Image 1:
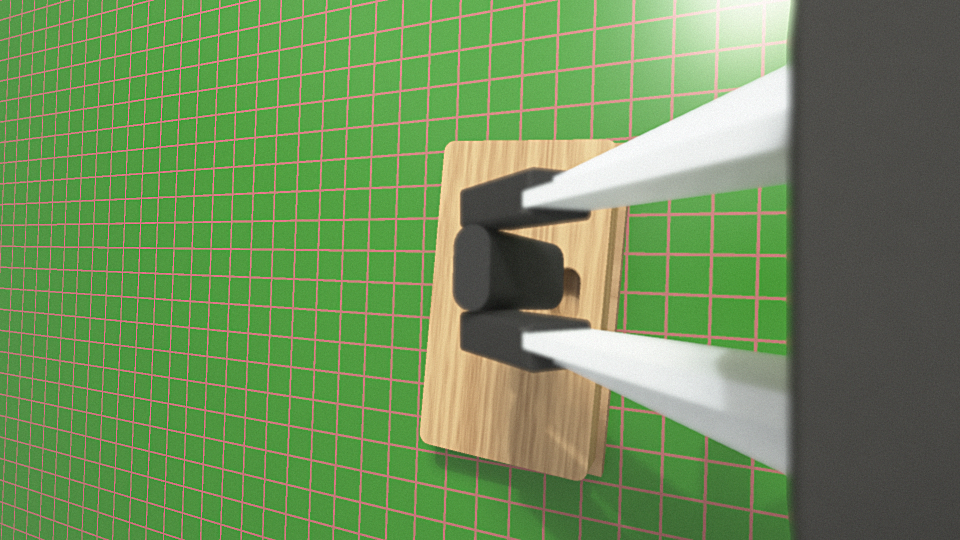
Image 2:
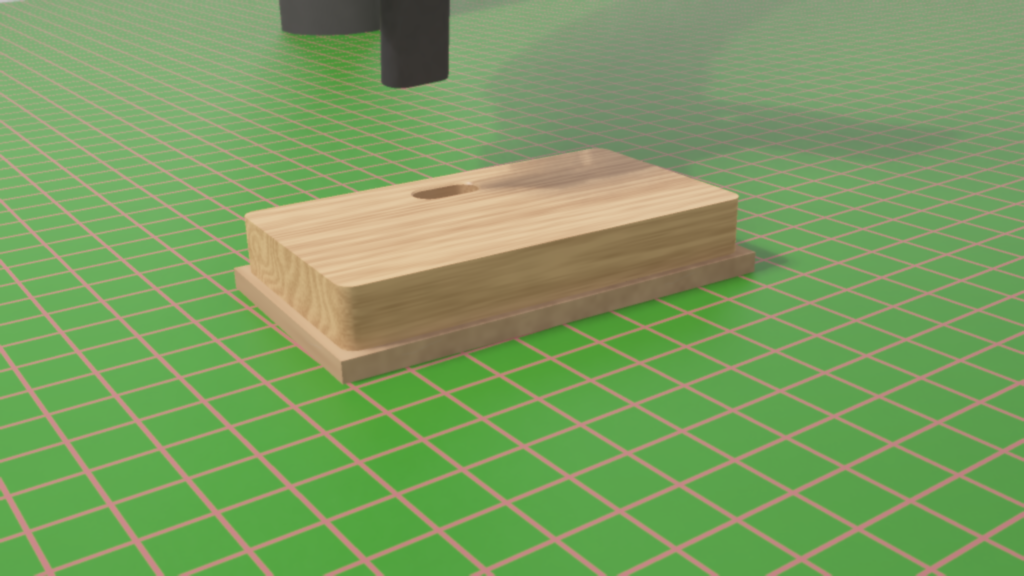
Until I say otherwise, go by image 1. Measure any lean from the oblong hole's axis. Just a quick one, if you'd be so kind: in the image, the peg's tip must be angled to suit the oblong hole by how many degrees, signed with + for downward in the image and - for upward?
-2°
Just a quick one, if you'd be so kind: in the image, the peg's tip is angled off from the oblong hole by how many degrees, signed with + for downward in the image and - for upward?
+2°
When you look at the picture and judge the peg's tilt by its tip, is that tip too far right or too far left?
The tip is too far right.
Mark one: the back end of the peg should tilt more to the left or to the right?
right
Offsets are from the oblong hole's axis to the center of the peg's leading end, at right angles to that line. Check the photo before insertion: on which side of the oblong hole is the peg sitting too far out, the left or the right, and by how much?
The right, 2.5 mm
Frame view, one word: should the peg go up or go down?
down
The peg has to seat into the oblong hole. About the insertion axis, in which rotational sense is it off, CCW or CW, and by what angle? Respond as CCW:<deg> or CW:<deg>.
CCW:5
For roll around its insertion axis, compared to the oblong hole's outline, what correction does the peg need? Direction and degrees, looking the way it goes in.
Clockwise 5°
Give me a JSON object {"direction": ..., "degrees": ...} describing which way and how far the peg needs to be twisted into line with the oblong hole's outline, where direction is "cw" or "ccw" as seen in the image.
{"direction": "cw", "degrees": 5}
